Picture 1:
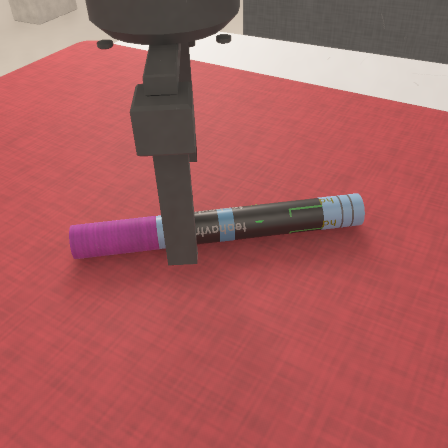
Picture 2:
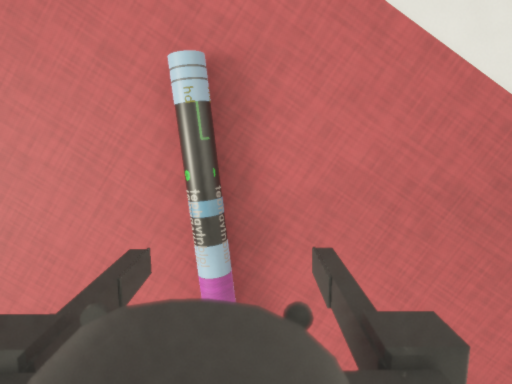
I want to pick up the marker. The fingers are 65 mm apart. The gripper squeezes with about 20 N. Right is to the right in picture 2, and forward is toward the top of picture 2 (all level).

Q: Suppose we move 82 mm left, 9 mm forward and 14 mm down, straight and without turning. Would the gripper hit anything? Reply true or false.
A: false
